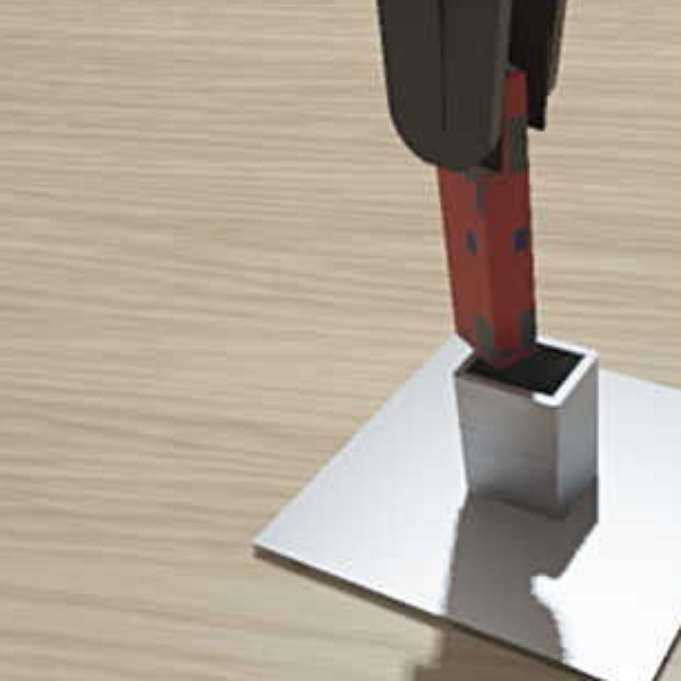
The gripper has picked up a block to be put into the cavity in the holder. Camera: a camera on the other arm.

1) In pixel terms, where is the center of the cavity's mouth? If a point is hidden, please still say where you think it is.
(525, 363)
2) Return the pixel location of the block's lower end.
(496, 344)
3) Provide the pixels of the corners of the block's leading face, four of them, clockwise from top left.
(460, 336), (495, 319), (533, 351), (497, 370)
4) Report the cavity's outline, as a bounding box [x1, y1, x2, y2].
[463, 331, 587, 398]
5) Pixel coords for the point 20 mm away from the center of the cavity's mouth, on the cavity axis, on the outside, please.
(521, 295)
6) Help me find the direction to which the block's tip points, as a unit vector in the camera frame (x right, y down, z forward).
[0.03, 0.70, 0.72]
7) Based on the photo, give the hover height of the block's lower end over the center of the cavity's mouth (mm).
1
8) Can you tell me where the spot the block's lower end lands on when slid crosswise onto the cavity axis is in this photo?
(525, 359)
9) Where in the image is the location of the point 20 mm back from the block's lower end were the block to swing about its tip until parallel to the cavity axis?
(490, 276)
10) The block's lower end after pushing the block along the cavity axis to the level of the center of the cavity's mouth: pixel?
(496, 348)
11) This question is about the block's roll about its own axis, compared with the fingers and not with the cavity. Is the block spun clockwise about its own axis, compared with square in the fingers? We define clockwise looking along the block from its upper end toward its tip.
yes
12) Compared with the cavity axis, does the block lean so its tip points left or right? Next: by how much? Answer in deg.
0°
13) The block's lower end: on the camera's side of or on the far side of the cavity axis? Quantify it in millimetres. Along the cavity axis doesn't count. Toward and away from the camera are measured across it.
7 mm to the far side
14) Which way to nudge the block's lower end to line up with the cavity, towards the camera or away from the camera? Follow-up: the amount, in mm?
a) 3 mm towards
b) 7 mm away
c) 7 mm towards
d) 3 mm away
c
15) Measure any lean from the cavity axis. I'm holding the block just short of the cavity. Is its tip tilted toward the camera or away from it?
Away from the camera.
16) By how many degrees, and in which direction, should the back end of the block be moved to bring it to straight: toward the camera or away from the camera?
5°, away from the camera
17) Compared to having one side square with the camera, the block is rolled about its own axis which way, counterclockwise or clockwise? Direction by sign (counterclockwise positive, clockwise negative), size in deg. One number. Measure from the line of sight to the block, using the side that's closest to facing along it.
32
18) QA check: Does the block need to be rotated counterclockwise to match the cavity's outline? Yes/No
Yes
